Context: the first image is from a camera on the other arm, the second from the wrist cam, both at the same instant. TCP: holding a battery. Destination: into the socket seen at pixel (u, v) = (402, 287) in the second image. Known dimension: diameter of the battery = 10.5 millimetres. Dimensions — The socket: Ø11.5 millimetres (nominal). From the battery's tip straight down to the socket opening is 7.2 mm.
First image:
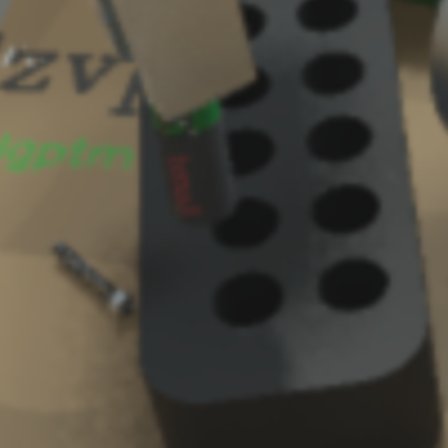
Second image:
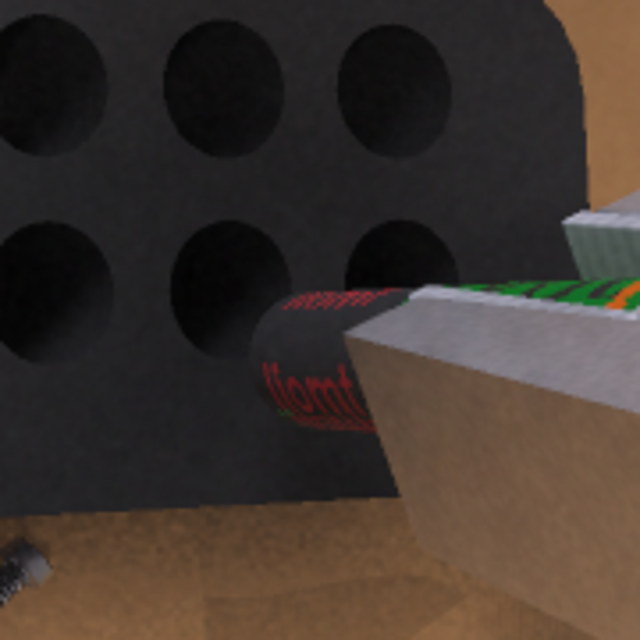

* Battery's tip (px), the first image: [203, 206]
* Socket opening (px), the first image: [248, 299]
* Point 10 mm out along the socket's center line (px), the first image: [237, 256]
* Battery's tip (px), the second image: [308, 360]
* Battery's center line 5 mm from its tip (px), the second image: [342, 360]
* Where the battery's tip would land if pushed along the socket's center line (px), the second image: [255, 356]
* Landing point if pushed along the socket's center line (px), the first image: [211, 236]
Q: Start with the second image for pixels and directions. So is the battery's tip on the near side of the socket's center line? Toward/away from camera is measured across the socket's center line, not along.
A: Yes
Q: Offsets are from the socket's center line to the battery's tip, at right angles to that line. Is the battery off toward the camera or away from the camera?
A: toward the camera
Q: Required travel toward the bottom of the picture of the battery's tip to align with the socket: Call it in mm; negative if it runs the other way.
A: -6.1
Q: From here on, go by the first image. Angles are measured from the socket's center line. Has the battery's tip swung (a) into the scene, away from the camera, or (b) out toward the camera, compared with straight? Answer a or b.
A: b
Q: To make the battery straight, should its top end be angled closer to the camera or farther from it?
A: It should be angled closer to the camera.
